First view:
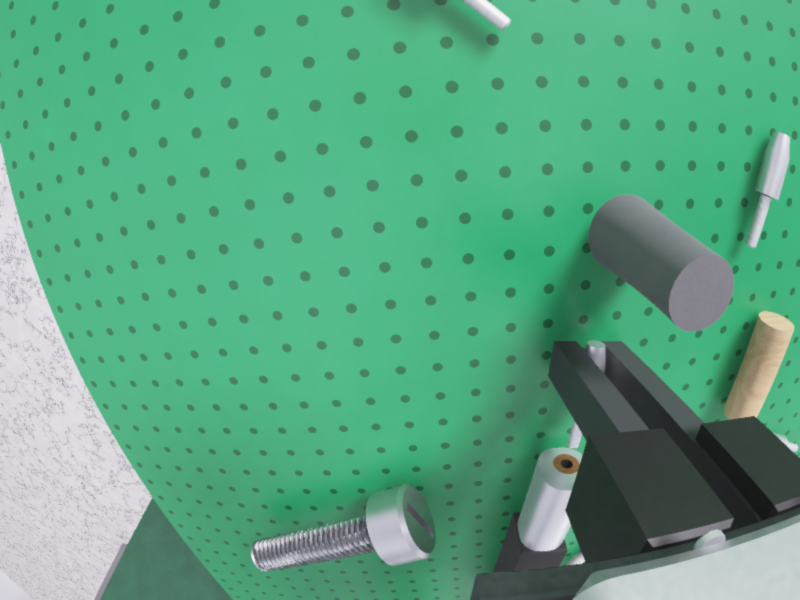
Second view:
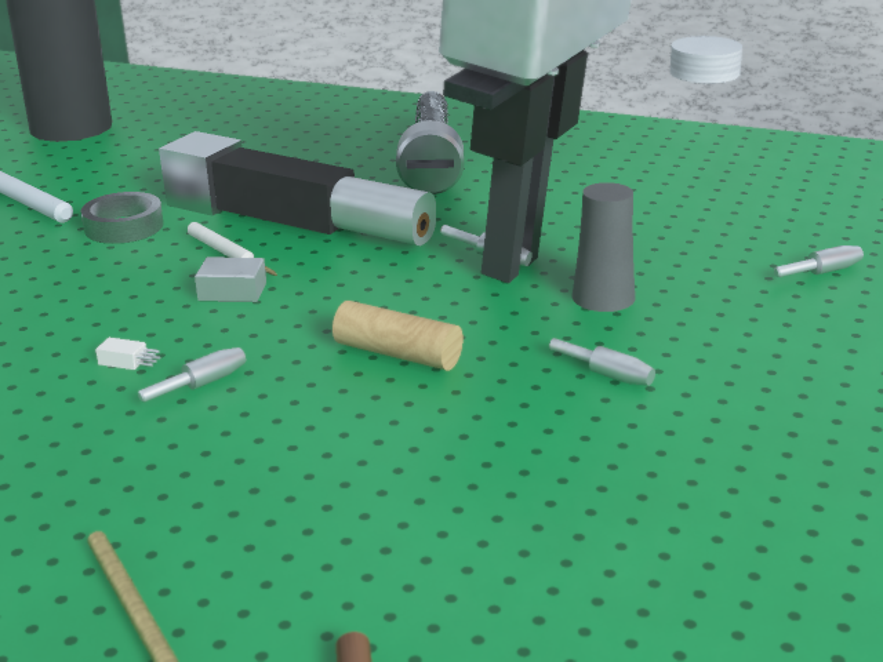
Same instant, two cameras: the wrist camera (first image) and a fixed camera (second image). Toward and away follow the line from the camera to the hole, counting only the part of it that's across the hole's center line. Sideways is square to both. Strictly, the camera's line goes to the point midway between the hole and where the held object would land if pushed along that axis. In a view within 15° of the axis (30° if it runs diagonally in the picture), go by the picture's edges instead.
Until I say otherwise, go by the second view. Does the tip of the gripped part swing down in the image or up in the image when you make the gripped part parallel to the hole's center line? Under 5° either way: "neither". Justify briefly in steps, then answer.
Tip at (442, 229)
30 mm back along its center line: (508, 252)
If it were straight, that would be at (509, 243)
The difference has a component of 8.8 px down in the image
At about 2.58 px/mm, that's 8.8 / 2.58 = 3.4 mm
Its rear end leans asin(3.4 / 30) = 7° that way, so its tip points up in the image
Final answer: Down

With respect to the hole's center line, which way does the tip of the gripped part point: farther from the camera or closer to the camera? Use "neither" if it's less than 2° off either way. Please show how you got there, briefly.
If it were straight, the gripped part would be seen about 62° from end-on
It's seen about 66° from end-on
Its rear end leans 66 - 62 = 4° farther from the camera, so its tip points closer to the camera
Final answer: Closer

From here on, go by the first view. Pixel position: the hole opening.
(566, 463)

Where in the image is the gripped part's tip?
(572, 445)

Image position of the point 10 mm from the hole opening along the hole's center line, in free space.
(573, 444)

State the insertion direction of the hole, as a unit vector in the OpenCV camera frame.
[-0.01, 0.90, 0.43]

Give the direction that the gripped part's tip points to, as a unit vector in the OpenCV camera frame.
[-0.02, 0.95, 0.32]

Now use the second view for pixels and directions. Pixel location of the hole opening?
(423, 224)

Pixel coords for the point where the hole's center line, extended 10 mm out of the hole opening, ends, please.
(444, 229)

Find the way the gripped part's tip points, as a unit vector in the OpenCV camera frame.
[-0.86, -0.33, 0.39]

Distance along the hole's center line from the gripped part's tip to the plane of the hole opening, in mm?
8.9 mm

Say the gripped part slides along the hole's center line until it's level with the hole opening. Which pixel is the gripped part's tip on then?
(423, 225)

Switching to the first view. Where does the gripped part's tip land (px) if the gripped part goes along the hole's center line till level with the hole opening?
(566, 463)
